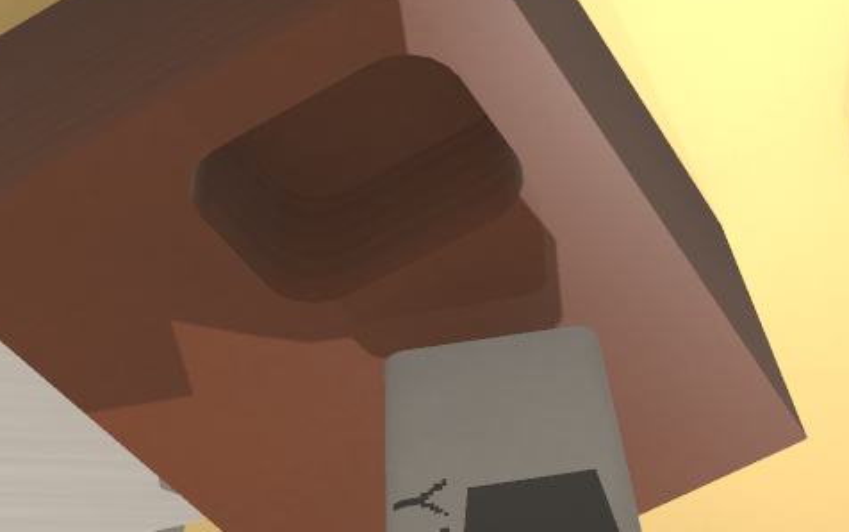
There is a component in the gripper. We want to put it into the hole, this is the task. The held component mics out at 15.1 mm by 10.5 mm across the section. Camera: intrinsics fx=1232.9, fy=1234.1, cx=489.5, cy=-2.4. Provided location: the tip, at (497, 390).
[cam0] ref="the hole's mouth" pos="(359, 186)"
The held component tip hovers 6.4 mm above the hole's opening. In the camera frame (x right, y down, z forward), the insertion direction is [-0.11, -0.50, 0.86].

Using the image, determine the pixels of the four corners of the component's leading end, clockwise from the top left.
(381, 351), (596, 320), (606, 427), (403, 457)

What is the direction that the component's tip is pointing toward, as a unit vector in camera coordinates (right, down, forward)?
[-0.08, -0.46, 0.88]

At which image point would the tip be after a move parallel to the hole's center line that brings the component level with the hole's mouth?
(487, 325)

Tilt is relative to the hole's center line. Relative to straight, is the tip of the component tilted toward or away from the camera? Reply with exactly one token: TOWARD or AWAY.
AWAY

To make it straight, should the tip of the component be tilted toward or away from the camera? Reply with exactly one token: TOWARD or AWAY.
TOWARD

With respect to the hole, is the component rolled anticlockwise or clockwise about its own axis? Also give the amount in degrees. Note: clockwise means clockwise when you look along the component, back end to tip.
24° clockwise

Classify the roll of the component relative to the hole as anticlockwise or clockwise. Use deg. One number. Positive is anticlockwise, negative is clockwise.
-24

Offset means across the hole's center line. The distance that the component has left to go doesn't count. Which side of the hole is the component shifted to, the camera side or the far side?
The far side, 14.6 mm.
